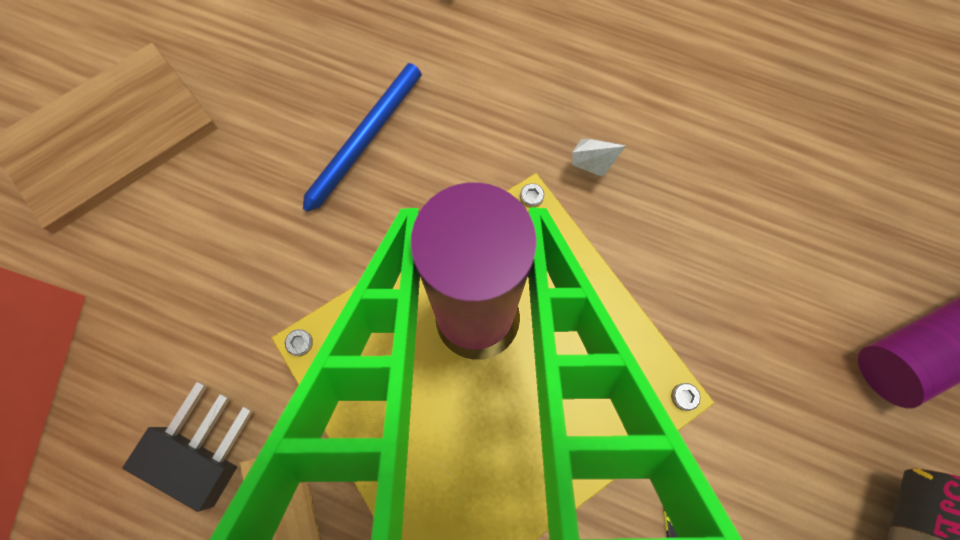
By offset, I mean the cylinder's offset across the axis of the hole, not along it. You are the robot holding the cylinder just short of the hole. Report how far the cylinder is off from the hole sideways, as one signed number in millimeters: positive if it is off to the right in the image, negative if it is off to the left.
-0.7 mm
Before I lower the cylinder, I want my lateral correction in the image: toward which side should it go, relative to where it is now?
The right.
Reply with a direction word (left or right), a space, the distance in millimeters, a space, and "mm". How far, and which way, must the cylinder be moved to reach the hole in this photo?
right 0.7 mm
